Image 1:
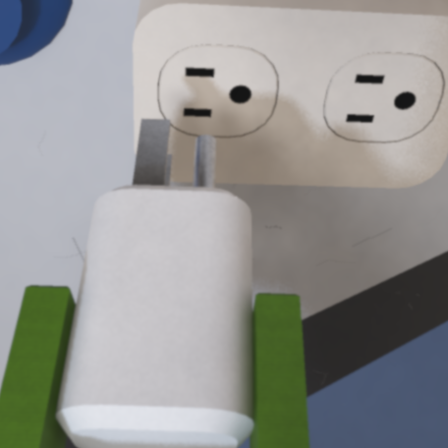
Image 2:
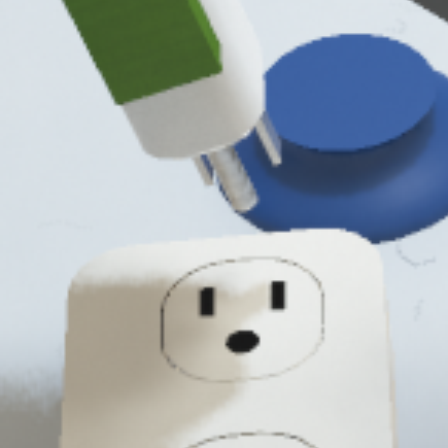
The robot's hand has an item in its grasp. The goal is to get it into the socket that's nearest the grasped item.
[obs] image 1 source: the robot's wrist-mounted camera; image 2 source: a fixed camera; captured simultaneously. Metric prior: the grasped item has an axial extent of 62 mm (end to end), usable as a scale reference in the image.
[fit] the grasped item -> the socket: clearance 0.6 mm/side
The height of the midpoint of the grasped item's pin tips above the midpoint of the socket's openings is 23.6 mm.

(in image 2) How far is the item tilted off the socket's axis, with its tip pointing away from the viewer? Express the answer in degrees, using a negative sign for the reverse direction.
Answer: -4

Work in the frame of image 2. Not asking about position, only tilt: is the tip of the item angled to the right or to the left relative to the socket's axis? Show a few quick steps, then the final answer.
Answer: Tip at [245, 183]
20 mm back along its center line: [203, 99]
If it were straight, that would be at [232, 97]
The difference has a component of 28.2 px to the left
At about 5.85 px/mm, that's 28.2 / 5.85 = 4.8 mm
Its tail end leans asin(4.8 / 20) = 14° that way, so its tip points to the right
So: right

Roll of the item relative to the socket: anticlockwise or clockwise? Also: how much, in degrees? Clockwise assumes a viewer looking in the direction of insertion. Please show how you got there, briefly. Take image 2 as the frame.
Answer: Across its tip, its midline runs from [207, 195] to [283, 171]
Matched to the socket, that would run from [207, 194] to [283, 172]
So it's rolled about 2° anticlockwise
So: 2 degrees anticlockwise

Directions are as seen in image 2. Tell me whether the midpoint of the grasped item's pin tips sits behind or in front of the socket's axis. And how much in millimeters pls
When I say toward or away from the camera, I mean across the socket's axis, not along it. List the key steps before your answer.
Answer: Image 2: tip at [245, 183], socket at [242, 318]
Image 1: tip at [180, 138], socket at [218, 93]
Let g be the gap along the axis, d the offset away from image 2's camera, and s the offset to the right in image 2
s ≈ 4.1 mm
In image 2 it looks 23.5 mm out along the axis: 0.73 g + 0.69 d = 23.5
In image 1 it looks -9.2 mm across the axis (right is positive): -1.0 d + 0.02 s = -9.2
Solving: g = 23.4 mm, d = 9.3 mm
So: 9.3 mm behind
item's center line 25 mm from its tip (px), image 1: [171, 237]
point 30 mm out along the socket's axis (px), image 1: [222, 169]
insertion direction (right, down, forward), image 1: [-0.03, -0.57, 0.82]
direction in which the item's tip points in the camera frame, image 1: [0.02, -0.75, 0.66]
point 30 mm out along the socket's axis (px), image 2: [222, 194]
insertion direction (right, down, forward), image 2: [0.02, 0.75, 0.66]
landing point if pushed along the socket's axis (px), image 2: [259, 280]
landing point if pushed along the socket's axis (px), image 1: [182, 82]
